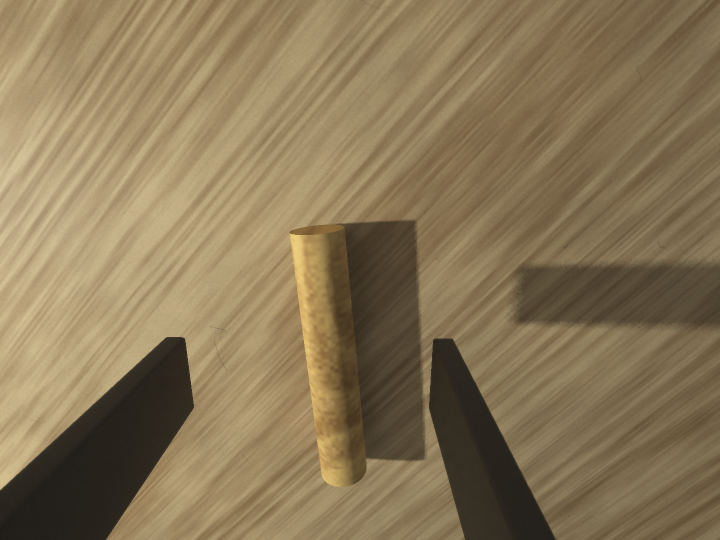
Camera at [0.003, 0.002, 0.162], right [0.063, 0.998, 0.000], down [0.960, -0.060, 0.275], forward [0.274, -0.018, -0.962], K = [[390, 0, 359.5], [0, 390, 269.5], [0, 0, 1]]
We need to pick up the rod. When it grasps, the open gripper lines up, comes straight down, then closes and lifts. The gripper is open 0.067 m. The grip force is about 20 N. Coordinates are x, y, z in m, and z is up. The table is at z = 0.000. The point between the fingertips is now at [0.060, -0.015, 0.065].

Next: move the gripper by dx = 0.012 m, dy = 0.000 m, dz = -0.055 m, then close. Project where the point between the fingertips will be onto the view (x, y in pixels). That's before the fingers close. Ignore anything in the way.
[329, 329]

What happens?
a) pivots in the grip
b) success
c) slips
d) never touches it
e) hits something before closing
b
